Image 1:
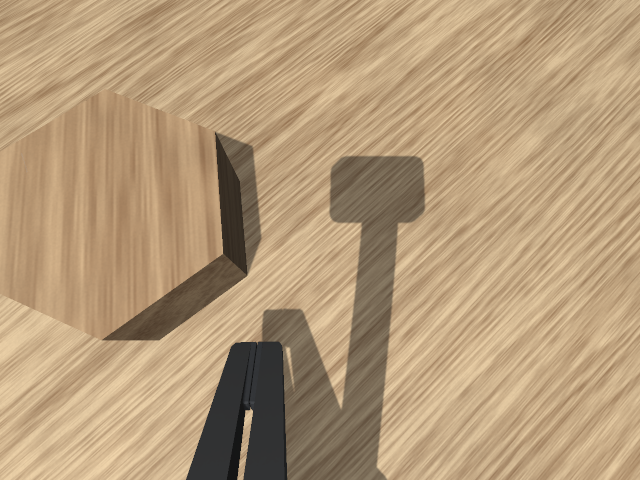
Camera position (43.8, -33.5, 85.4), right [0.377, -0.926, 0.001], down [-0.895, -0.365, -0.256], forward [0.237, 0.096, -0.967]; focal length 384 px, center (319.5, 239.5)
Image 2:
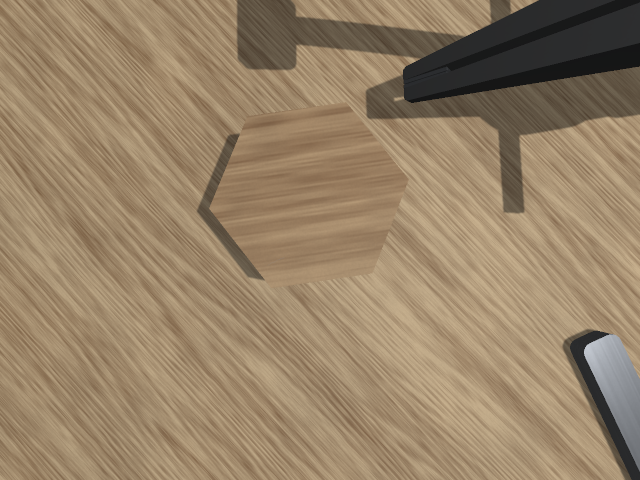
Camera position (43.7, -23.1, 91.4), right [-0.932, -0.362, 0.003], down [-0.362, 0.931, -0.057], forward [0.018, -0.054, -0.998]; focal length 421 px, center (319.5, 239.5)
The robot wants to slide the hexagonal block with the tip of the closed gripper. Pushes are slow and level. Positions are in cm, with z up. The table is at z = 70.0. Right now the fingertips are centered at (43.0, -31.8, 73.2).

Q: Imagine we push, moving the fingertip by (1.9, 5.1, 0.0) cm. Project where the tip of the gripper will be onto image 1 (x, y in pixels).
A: (141, 230)

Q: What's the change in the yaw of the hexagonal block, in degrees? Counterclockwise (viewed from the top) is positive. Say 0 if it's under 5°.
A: 0
